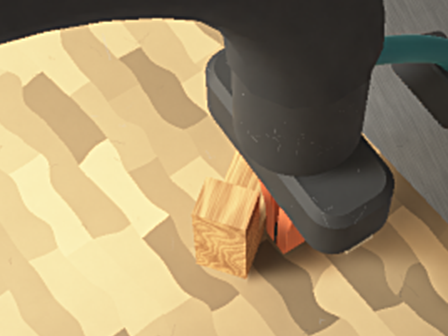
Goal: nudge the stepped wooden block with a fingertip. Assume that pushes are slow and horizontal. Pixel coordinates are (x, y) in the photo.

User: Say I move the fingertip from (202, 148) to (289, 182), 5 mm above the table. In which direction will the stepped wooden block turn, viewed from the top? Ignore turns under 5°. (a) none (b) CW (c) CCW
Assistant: b

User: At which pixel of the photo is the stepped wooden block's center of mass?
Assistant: (235, 214)

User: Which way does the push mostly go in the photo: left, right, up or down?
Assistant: right
